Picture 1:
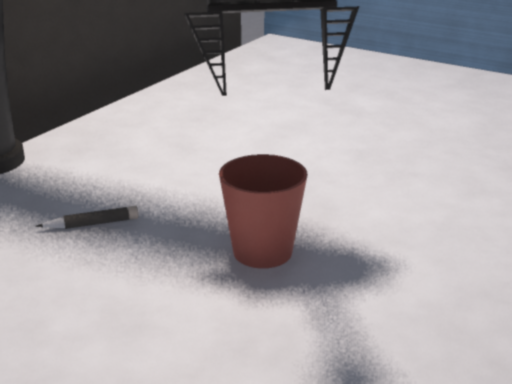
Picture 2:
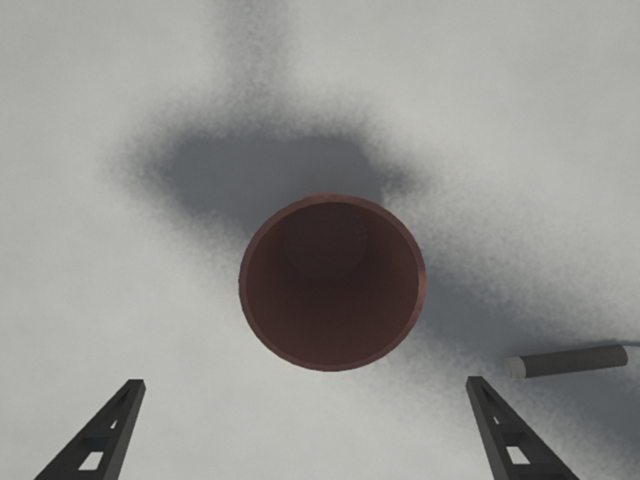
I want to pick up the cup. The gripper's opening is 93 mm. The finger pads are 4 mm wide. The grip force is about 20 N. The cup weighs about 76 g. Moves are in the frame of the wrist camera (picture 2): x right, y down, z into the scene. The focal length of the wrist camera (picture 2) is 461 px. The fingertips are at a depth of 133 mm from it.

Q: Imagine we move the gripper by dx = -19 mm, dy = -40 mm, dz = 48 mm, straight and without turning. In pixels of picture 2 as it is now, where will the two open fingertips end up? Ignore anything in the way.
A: (141, 243) and (379, 243)

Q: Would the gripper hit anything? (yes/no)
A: no

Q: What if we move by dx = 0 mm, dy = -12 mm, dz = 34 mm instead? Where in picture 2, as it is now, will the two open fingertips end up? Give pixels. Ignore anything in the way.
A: (181, 321) and (436, 319)

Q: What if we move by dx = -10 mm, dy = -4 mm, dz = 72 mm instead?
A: (184, 324) and (393, 323)

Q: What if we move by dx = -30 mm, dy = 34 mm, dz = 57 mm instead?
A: (125, 422) and (351, 419)

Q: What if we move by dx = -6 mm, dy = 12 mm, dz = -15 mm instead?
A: (97, 448) and (460, 444)
